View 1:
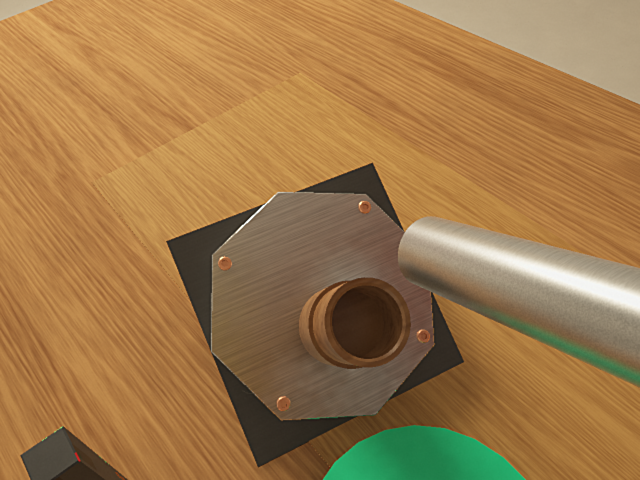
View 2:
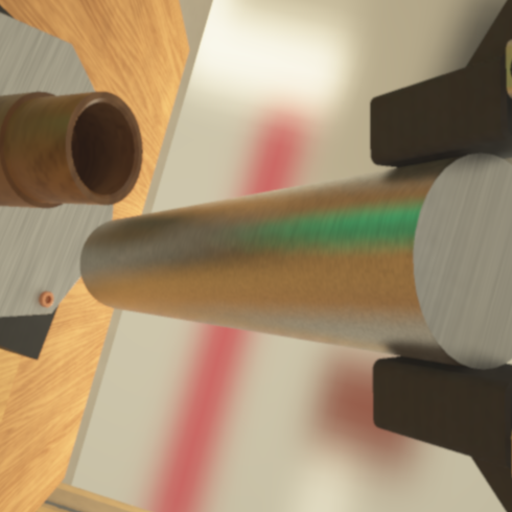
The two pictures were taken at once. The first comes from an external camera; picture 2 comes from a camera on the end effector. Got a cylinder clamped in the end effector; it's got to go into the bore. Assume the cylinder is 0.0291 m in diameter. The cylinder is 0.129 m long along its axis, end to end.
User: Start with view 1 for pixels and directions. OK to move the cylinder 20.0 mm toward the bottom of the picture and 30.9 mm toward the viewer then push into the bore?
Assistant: No. Tilt the cylinder's tail end 25° toward the top of the picture and 10° toward the viewer, pivoting on its leading end. Then make that move, and guide it straight in.
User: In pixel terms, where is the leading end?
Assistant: (427, 251)
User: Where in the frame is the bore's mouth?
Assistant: (368, 321)
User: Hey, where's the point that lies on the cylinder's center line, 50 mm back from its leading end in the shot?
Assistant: (521, 284)
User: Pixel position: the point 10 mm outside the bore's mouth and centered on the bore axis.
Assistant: (375, 320)
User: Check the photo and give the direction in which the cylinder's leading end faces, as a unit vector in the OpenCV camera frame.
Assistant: [-0.43, -0.20, 0.88]
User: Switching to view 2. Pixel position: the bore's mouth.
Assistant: (107, 149)
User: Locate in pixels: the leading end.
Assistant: (123, 264)
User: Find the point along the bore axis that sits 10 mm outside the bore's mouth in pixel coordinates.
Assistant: (130, 148)
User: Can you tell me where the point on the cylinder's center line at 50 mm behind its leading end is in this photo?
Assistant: (200, 263)
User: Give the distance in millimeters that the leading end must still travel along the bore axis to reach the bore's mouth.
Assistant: 8.4 mm
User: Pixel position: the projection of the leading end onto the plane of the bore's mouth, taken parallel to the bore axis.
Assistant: (104, 261)
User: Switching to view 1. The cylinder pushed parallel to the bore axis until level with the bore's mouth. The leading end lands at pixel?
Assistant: (420, 254)
